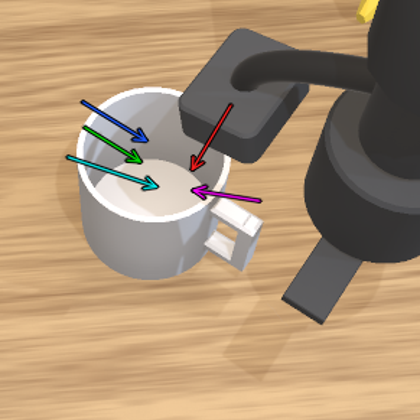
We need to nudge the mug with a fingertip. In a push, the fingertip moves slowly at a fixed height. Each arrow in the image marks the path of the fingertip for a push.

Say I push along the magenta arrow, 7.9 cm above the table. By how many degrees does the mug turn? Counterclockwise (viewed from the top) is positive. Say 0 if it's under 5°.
-11
